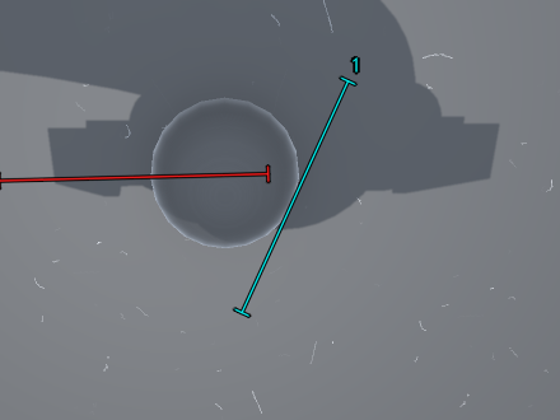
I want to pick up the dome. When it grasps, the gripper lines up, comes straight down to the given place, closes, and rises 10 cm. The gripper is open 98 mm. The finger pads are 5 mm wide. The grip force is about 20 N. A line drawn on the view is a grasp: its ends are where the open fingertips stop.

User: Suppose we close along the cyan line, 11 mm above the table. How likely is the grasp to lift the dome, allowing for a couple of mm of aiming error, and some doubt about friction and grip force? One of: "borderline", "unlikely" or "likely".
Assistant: unlikely
